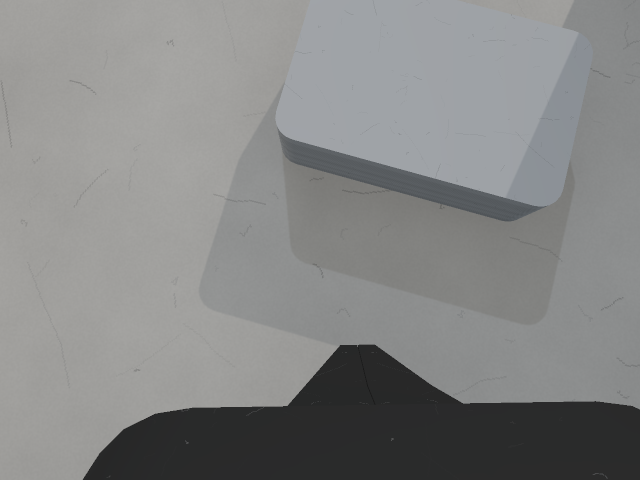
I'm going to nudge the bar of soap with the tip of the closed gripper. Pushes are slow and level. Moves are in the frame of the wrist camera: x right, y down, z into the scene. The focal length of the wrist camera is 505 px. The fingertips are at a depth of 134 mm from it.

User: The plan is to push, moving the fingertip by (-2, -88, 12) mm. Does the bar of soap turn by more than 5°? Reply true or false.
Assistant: true

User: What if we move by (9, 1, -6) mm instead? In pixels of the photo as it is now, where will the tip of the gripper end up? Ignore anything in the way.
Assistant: (393, 374)
